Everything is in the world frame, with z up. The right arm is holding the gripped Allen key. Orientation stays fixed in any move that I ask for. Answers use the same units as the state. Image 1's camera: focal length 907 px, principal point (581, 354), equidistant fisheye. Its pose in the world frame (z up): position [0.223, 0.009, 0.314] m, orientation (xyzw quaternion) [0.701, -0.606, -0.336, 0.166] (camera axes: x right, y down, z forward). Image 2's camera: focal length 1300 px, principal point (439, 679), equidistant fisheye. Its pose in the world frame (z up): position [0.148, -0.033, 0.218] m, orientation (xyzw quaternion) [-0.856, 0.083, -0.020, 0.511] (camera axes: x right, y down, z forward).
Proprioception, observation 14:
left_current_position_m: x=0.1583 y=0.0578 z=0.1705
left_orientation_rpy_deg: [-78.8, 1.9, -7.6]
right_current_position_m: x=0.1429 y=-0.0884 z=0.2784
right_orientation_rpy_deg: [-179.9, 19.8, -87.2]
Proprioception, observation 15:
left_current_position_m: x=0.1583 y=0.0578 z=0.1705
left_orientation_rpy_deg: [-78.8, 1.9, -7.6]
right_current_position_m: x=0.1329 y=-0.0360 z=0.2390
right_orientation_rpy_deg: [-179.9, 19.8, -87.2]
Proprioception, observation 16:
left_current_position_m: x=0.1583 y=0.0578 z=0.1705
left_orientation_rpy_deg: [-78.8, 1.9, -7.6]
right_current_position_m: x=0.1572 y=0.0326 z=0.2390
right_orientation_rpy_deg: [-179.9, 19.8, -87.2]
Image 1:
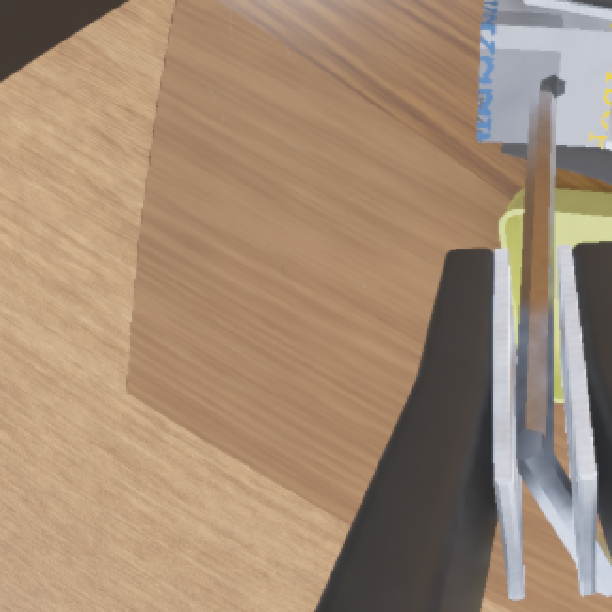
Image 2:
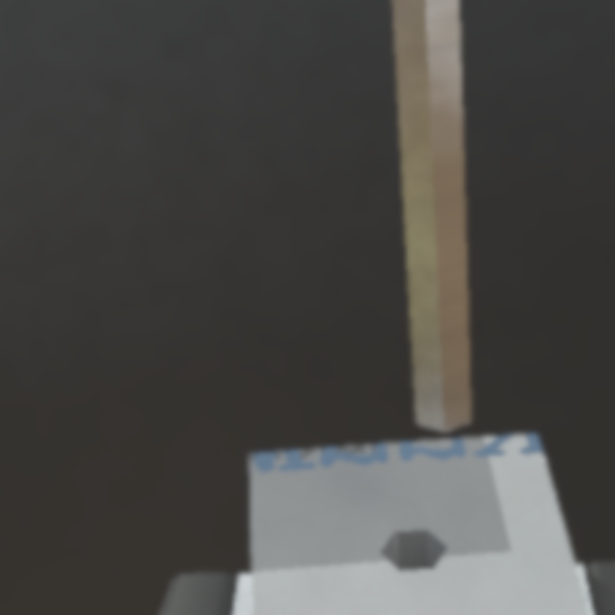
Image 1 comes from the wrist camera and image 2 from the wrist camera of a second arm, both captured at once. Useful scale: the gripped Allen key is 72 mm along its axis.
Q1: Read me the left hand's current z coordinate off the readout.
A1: 0.1705 m
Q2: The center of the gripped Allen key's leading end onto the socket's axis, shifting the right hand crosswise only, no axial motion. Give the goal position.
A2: x=0.1549 y=0.0309 z=0.2384
